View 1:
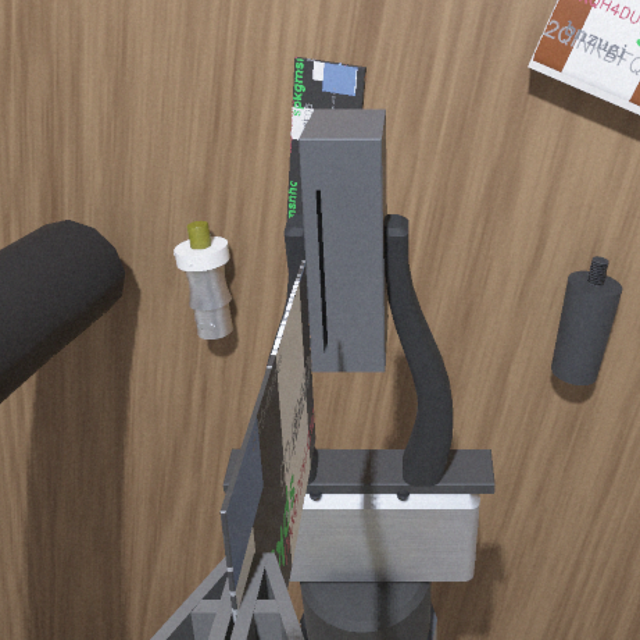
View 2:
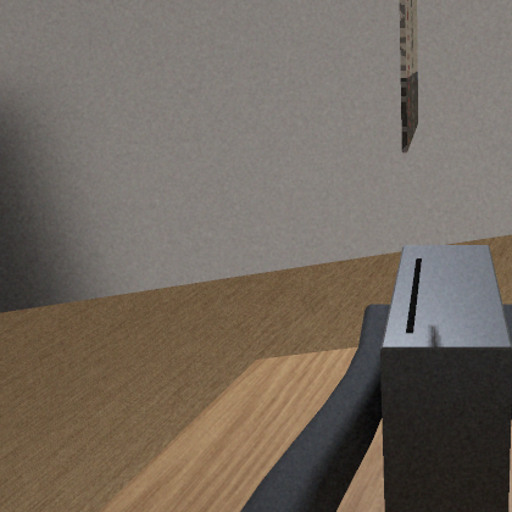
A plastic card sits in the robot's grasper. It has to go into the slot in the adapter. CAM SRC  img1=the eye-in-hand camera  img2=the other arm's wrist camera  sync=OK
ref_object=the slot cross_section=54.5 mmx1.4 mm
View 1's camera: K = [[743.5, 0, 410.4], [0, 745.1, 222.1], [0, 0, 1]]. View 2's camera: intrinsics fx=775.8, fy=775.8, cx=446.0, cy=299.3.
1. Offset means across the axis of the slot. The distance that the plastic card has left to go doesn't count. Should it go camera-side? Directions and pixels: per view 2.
No.

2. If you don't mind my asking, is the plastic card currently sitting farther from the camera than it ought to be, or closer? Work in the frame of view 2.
closer

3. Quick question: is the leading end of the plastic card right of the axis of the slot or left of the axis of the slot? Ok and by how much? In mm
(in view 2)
0 mm

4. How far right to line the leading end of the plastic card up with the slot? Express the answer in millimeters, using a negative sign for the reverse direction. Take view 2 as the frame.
0
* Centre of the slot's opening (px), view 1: (322, 275)
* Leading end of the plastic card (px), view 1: (309, 354)
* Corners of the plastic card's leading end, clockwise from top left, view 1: (302, 265), (305, 265), (315, 434), (312, 434)
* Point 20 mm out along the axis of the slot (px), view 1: (314, 306)
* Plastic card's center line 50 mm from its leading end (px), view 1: (277, 487)
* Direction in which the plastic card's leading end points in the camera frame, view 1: [0.00, -0.37, 0.93]
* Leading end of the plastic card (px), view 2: (411, 136)
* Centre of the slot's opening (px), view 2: (414, 290)
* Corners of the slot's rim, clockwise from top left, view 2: (416, 259), (421, 259), (413, 331), (405, 331)
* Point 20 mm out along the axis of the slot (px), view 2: (413, 199)
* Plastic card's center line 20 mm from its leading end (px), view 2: (410, 28)
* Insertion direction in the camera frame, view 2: [0.00, 0.95, 0.30]
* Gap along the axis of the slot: 34 mm
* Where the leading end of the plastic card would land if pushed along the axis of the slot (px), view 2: (413, 299)
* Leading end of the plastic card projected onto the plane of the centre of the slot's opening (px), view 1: (323, 295)
